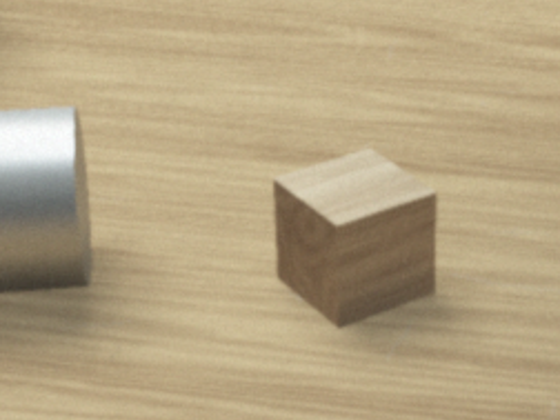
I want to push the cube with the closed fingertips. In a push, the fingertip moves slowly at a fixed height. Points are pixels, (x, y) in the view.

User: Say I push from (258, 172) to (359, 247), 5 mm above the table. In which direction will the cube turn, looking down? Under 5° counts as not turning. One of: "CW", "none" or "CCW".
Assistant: CW

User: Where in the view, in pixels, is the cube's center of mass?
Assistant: (354, 236)

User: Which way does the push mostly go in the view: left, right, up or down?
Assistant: right
